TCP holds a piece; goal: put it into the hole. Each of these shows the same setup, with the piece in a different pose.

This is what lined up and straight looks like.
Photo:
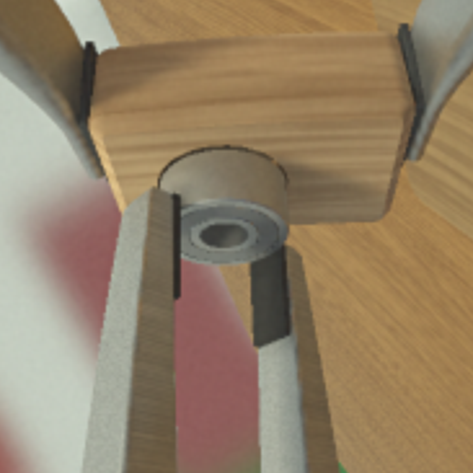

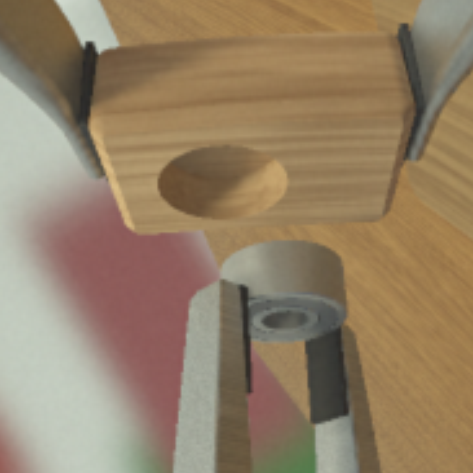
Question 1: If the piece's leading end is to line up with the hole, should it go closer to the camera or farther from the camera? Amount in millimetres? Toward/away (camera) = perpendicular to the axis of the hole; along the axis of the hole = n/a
Closer, 9.0 mm
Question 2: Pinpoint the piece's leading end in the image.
(281, 270)
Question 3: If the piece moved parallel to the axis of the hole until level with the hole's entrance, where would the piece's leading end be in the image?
(277, 212)
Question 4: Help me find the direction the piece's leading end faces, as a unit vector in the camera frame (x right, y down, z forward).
[-0.04, -0.93, 0.37]

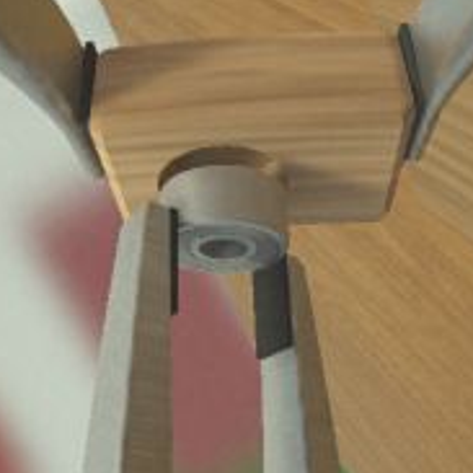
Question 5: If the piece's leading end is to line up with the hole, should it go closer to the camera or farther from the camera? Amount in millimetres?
Farther, 0.1 mm
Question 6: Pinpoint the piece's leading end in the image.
(223, 198)
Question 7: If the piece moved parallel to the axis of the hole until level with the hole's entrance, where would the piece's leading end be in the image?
(223, 185)
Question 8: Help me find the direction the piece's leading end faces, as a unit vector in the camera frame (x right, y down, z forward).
[-0.01, -0.96, 0.29]

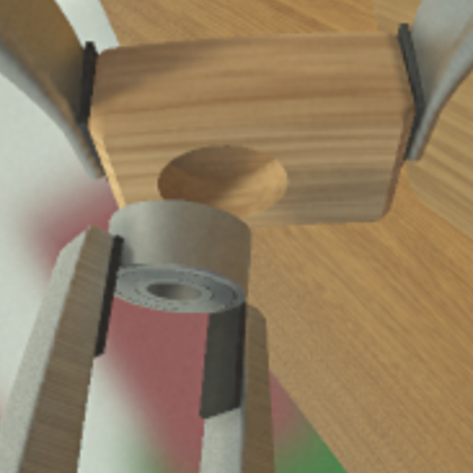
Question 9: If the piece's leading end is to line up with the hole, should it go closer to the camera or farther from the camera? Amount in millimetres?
Farther, 7.8 mm
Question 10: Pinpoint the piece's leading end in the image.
(181, 231)
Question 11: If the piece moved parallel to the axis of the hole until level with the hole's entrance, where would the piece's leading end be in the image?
(181, 156)
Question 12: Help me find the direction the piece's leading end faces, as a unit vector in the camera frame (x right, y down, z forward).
[0.08, -0.96, 0.25]

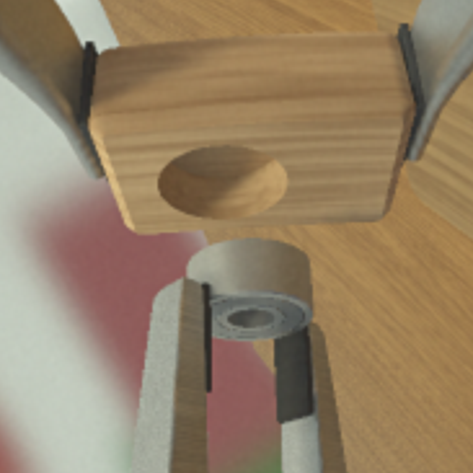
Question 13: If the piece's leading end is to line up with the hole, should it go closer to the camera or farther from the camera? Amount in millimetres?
Closer, 8.2 mm
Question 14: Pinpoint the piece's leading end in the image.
(249, 268)
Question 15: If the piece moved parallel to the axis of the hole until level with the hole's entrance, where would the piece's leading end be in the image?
(246, 212)
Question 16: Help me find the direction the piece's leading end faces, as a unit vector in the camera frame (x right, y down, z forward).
[-0.02, -0.93, 0.36]

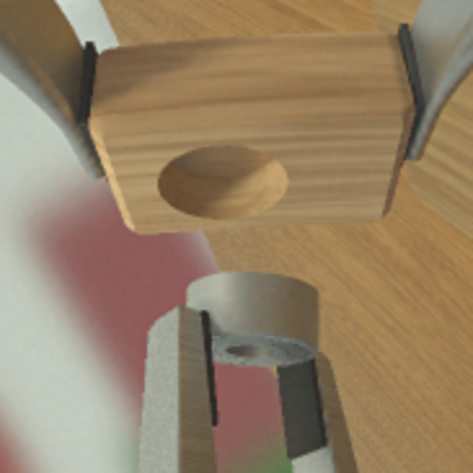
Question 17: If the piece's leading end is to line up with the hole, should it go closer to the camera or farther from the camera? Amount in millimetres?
Closer, 3.3 mm
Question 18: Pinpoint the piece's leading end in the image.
(253, 294)
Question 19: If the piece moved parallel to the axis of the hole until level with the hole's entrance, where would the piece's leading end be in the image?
(248, 195)
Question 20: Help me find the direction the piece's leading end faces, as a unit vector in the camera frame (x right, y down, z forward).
[0.05, -0.96, 0.26]

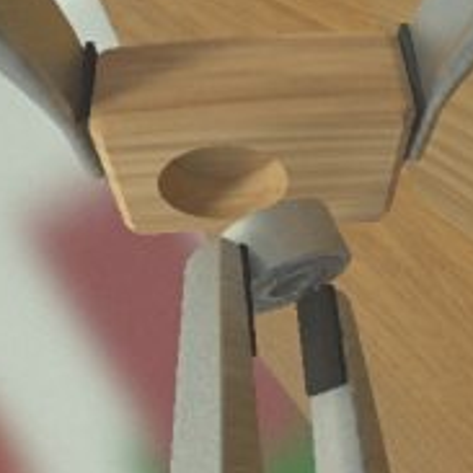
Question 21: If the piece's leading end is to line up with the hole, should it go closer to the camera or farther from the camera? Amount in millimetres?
Closer, 0.5 mm
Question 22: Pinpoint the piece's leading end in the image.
(268, 234)
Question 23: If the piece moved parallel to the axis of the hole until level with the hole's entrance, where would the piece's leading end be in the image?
(265, 184)
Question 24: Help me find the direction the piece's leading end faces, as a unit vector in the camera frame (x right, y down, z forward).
[-0.38, -0.89, 0.26]
